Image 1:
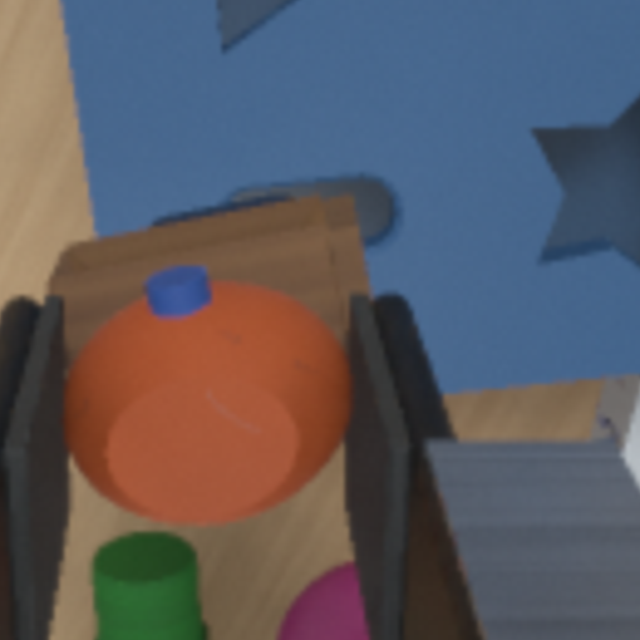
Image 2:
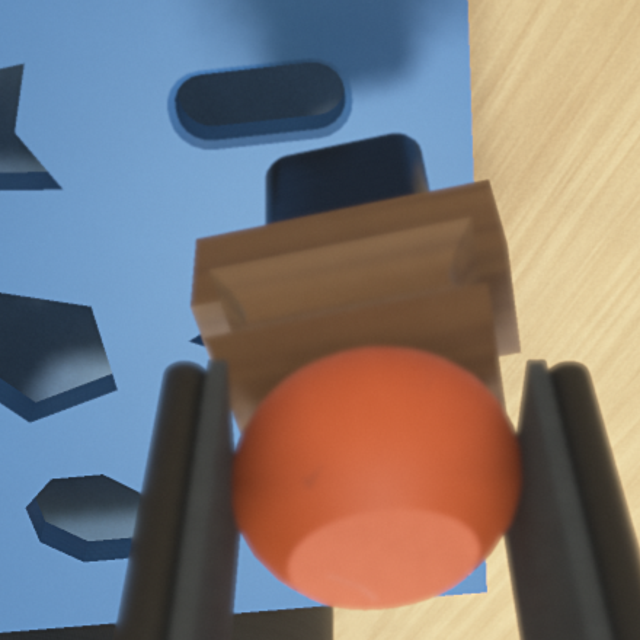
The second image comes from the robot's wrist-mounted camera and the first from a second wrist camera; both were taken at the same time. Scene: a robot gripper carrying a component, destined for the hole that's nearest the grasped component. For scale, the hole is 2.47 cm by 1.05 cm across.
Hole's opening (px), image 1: (308, 221)
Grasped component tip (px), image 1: (225, 229)
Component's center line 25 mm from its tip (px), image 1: (218, 290)
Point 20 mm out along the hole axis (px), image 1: (316, 268)
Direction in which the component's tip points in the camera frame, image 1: [0.03, -0.31, 0.95]
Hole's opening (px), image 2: (259, 105)
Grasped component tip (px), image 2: (343, 166)
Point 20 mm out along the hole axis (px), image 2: (254, 175)
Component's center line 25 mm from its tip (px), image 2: (354, 274)
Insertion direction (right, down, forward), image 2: [-0.02, -0.65, 0.76]
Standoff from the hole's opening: 12.7 mm
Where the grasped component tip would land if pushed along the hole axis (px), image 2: (341, 123)
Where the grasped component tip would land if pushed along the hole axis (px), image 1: (225, 202)

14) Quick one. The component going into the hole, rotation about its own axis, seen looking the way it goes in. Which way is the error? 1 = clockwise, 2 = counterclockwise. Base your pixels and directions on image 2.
2

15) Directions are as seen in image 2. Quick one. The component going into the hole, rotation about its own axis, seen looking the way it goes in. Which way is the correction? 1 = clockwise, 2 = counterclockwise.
1

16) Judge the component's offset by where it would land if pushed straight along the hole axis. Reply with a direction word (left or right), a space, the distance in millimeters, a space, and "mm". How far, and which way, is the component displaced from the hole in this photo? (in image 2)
right 11.9 mm

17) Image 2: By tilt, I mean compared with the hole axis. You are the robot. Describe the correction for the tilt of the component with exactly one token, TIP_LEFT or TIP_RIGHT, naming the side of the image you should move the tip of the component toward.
TIP_RIGHT

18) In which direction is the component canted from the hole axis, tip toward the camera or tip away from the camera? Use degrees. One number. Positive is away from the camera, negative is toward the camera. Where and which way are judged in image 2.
-1

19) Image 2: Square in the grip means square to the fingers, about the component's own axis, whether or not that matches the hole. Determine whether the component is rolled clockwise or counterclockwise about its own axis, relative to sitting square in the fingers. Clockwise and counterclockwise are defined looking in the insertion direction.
Counterclockwise

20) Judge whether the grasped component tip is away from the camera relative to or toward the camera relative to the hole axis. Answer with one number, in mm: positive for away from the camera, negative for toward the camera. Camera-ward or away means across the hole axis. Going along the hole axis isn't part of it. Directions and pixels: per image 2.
+2.5

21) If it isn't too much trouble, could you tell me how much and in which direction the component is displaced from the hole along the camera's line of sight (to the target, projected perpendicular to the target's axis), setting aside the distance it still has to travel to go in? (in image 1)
3.9 mm toward the camera
